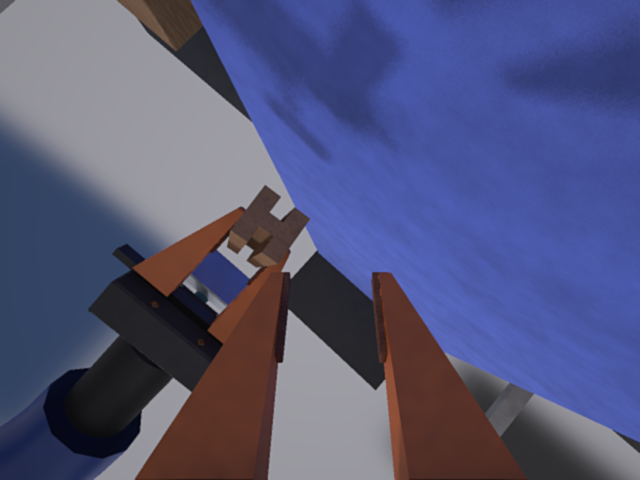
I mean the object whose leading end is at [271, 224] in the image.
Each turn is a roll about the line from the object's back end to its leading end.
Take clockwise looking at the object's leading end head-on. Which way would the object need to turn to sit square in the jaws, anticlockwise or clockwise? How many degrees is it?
6° clockwise
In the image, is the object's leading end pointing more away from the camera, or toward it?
toward
